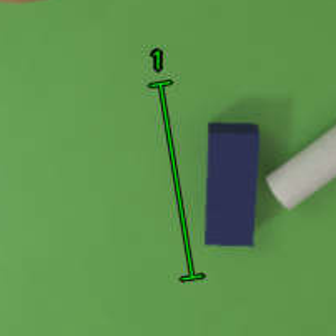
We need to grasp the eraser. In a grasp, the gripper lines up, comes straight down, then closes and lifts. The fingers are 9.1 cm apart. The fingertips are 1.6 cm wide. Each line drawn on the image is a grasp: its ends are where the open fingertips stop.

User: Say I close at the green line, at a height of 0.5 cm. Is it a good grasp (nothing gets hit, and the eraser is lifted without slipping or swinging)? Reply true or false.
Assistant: false
